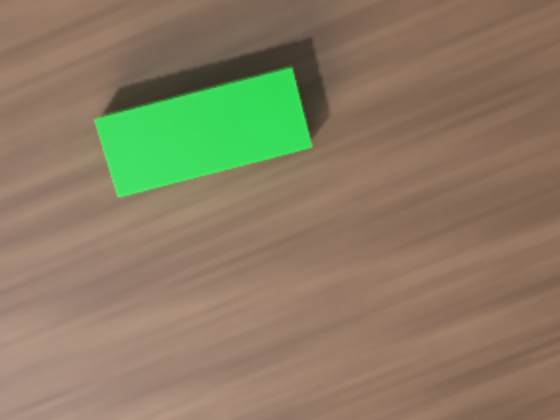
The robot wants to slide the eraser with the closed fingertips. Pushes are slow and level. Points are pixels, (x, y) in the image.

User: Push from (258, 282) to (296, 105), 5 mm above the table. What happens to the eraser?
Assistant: It slides, and turns counterclockwise by about 30° (seen from above).
